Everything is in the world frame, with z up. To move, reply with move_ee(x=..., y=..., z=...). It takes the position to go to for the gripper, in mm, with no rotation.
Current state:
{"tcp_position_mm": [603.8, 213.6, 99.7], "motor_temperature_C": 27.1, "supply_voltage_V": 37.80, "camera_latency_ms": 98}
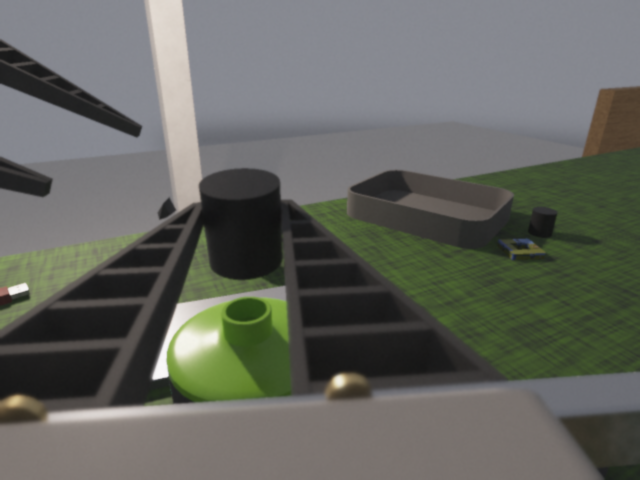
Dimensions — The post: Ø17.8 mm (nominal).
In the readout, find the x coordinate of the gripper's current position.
603.8 mm

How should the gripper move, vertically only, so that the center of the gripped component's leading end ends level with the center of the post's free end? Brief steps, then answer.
Now at [603.8, 213.6, 99.7]
Move by [0.0, 0.0, -25.3]
x: 603.8 + 0.0 = 603.8
y: 213.6 + 0.0 = 213.6
z: 99.7 - 25.3 = 74.4
Answer: move_ee(x=603.8, y=213.6, z=74.4)

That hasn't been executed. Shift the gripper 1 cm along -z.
move_ee(x=603.8, y=213.6, z=89.7)
